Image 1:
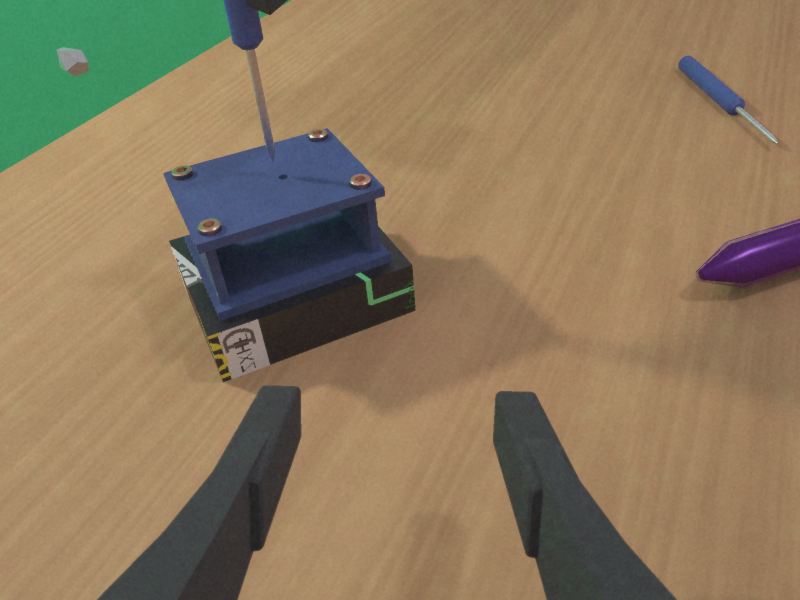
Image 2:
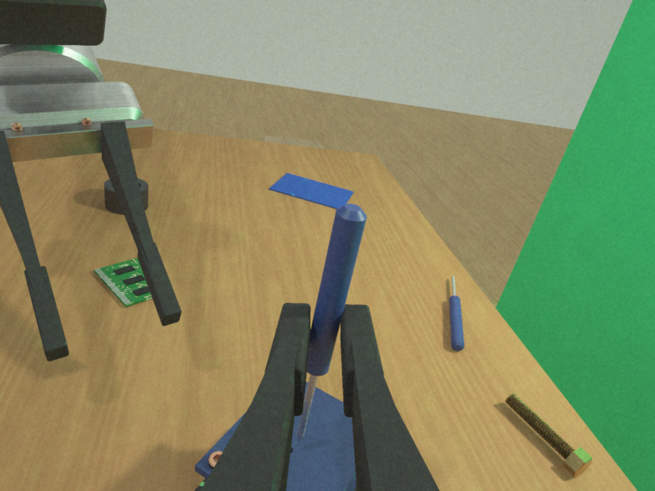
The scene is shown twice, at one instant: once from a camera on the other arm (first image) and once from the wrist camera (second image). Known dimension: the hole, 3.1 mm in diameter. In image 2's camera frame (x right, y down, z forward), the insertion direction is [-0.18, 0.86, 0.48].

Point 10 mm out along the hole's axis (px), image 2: (292, 432)

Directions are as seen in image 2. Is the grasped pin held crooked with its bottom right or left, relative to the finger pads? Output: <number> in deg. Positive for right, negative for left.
-9
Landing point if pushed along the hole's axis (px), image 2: (296, 450)
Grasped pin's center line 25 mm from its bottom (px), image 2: (309, 394)

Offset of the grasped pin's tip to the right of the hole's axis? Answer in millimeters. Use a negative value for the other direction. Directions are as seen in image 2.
2.8

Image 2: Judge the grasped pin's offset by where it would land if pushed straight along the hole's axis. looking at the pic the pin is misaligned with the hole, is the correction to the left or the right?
to the left
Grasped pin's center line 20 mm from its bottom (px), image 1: (260, 101)
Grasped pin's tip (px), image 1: (273, 161)

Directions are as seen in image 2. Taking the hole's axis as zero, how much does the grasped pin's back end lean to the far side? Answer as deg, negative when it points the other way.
0
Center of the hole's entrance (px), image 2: (289, 449)
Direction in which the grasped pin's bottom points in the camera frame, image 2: [-0.18, 0.86, 0.48]
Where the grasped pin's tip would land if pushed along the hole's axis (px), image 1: (276, 175)
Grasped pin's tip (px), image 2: (298, 441)
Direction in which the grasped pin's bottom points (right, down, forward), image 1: [0.07, 0.77, 0.64]
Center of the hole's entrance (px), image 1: (283, 176)
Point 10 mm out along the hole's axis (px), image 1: (277, 148)

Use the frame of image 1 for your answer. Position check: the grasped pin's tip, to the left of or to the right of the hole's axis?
Left

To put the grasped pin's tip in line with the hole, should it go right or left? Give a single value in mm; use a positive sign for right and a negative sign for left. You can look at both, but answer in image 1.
2.1
